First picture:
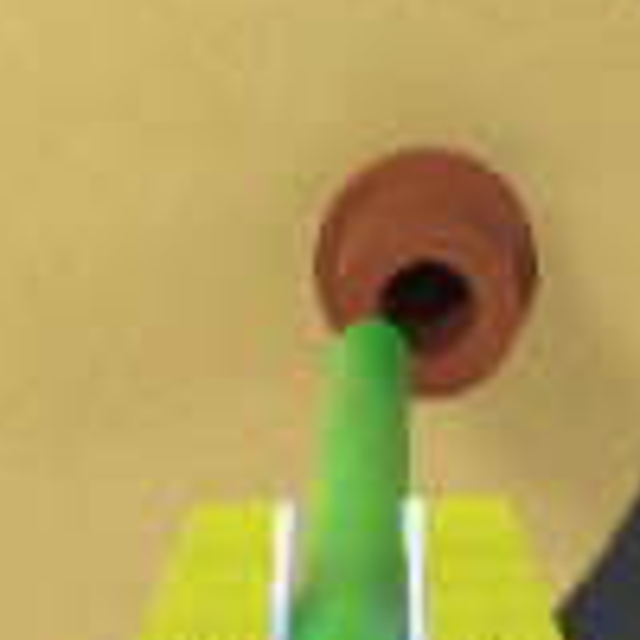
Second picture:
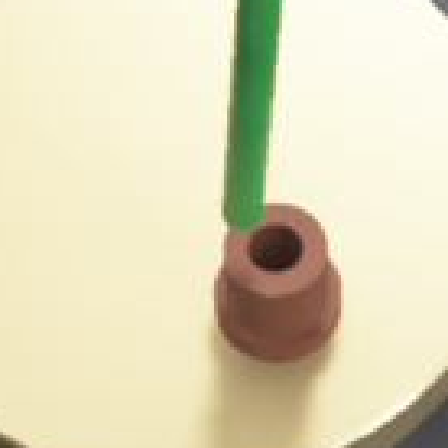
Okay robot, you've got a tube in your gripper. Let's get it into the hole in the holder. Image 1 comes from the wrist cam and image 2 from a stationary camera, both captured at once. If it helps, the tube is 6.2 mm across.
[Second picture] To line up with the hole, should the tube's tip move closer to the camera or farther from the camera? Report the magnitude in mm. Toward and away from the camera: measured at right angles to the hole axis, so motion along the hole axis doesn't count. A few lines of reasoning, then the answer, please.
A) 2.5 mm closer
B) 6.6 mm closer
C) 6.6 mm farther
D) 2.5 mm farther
The second picture: tip at (242, 212), hole at (275, 248)
The first picture: tip at (371, 358), hole at (427, 309)
Let g be the gap along the axis, d the offset away from the second picture's camera, and s the offset to the right in the second picture
s ≈ -4.4 mm
In the second picture it looks 5.3 mm out along the axis: 0.49 g + 0.87 d + 0.01 s = 5.3
In the first picture it looks 3.8 mm out along the axis: 0.26 g - 0.56 d - 0.79 s = 3.8
Solving: g = 6.5 mm, d = 2.5 mm
Answer: A

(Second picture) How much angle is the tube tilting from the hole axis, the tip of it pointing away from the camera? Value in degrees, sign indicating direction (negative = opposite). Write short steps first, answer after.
If it were straight, the tube would be seen about 30° from end-on
It's seen about 34° from end-on
Its rear end leans 34 - 30 = 4° farther from the camera, so its tip points closer to the camera
Answer: -4

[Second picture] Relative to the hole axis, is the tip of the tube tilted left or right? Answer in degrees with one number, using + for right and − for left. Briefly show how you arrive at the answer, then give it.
Tip at (242, 212)
30 mm back along its center line: (252, 84)
If it were straight, that would be at (233, 96)
The difference has a component of 20.6 px right
At about 7.6 px/mm, that's 20.6 / 7.6 = 2.7 mm
Its rear end leans asin(2.7 / 30) = 5° that way, so its tip points left
Answer: -5

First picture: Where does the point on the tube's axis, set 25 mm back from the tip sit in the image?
(367, 417)

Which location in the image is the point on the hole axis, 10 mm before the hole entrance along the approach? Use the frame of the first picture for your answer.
(427, 342)

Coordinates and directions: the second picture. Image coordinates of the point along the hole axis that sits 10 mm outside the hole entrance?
(273, 213)

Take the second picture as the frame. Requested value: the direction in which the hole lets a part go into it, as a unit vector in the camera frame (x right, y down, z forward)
[0.05, 0.44, 0.90]

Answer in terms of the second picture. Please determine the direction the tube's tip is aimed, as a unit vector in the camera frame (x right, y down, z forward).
[-0.03, 0.50, 0.87]

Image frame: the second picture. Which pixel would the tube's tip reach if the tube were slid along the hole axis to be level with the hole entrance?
(244, 235)

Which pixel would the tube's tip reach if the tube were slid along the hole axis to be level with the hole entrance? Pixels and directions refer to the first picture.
(372, 336)

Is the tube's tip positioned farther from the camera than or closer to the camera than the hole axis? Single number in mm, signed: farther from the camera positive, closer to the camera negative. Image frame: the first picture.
2.3

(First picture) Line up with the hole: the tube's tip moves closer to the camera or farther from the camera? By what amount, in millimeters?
2.3 mm closer
